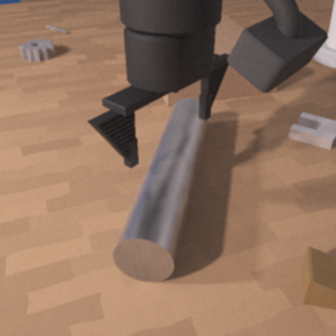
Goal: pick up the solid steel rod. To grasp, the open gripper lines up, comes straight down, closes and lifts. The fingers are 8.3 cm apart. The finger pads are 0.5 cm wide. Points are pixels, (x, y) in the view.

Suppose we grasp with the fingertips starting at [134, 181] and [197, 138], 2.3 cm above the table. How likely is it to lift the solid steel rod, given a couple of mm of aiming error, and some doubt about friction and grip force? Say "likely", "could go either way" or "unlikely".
unlikely
